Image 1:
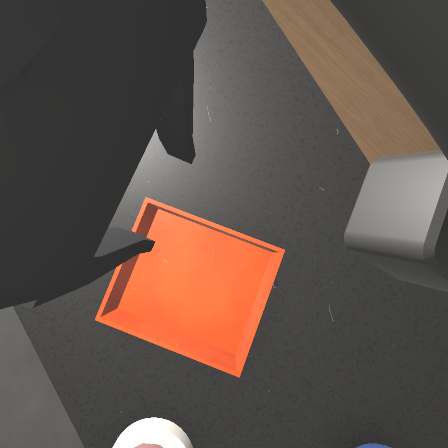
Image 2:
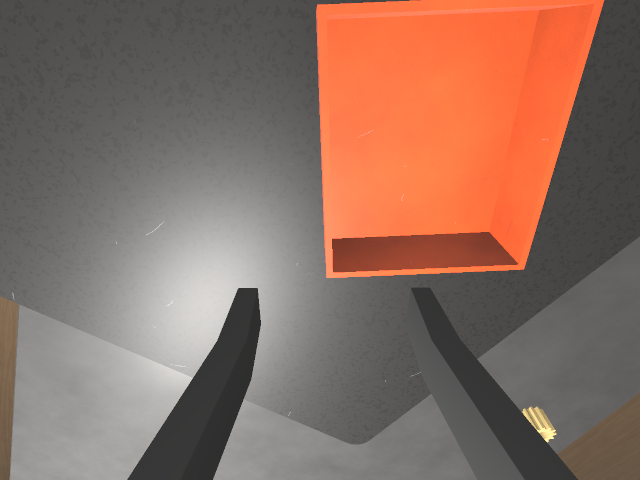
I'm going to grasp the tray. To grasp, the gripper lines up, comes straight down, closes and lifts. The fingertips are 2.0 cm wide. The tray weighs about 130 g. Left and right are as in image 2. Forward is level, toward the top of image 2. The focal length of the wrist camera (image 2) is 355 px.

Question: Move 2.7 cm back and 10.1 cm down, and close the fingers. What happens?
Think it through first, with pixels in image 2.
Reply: Open fingertips: (280, 243) and (369, 243)
Their height above the table: 1.4 cm
Way in: a finger hits the tray at (389, 275).
Answer: A finger hits the tray on the way in.

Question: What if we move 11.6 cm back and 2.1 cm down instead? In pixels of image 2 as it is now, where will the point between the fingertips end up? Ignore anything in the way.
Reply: (328, 424)

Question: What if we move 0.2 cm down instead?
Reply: (333, 304)
